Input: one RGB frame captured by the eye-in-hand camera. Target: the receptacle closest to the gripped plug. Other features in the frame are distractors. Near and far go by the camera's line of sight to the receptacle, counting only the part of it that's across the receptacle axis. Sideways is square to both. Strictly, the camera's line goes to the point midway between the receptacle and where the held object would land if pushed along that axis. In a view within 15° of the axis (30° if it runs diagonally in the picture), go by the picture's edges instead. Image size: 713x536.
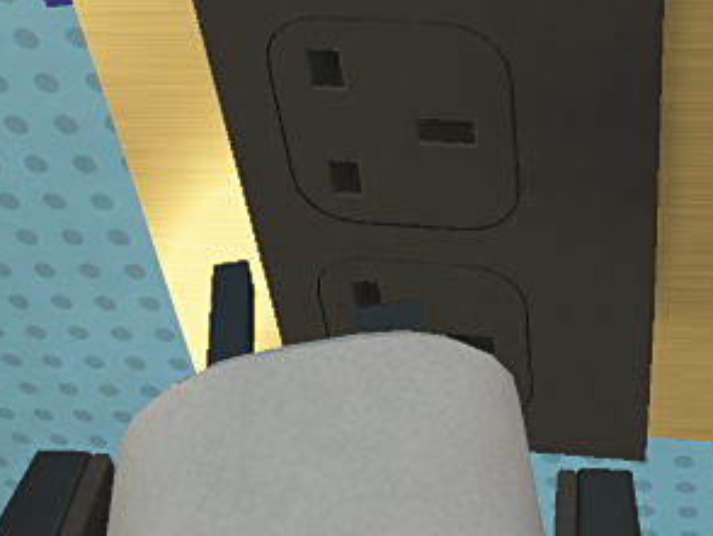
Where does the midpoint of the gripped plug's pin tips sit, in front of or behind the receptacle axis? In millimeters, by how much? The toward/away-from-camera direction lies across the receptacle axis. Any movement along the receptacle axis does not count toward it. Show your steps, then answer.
Leading end at (328,319), receptacle at (397,130)
Gap along the axis ≈ 34.7 mm
Pushed straight in, it lands at (397,130)
Its miss has a component of 0.3 px toward the viewer
Scale that way ≈ 4.8 px/mm
Offset = 0.3 / 4.8 = 0.1 mm
Final answer: in front, 0.1 mm
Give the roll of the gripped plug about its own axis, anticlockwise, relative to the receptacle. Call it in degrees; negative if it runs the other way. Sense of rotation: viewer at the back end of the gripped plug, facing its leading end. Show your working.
Across its leading end, its midline runs from (231,335) to (421,304)
Matched to the receptacle, that would run from (232,338) to (421,301)
So it's rolled about 3° clockwise
Final answer: -3
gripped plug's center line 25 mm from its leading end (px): (335,519)
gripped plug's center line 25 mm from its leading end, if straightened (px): (256,517)
